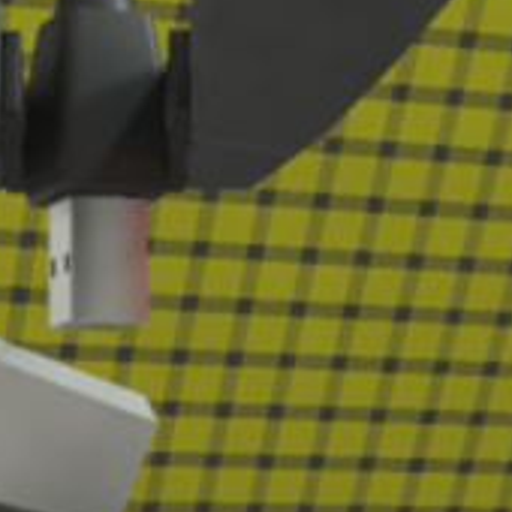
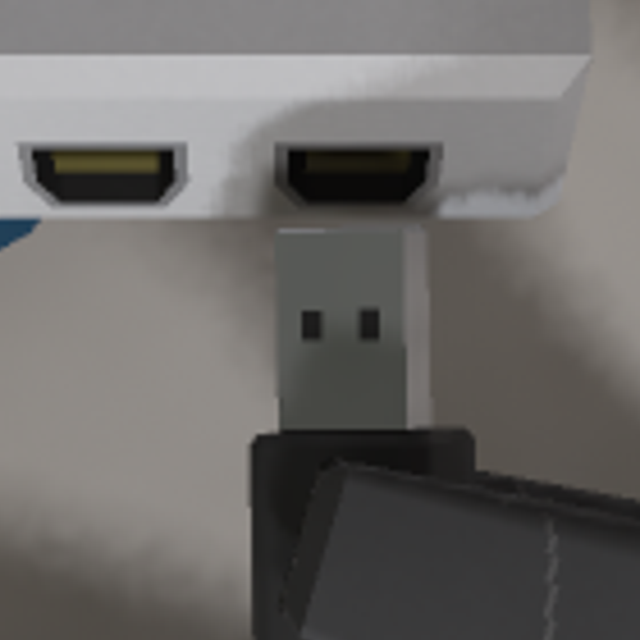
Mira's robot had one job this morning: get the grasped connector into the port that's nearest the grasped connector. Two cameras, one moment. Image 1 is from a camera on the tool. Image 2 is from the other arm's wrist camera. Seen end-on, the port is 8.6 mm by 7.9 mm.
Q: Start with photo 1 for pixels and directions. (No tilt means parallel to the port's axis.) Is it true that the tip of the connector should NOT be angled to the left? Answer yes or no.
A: no
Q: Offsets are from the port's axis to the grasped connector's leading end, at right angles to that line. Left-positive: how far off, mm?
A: -4.1 mm
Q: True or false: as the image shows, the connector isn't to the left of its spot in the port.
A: True
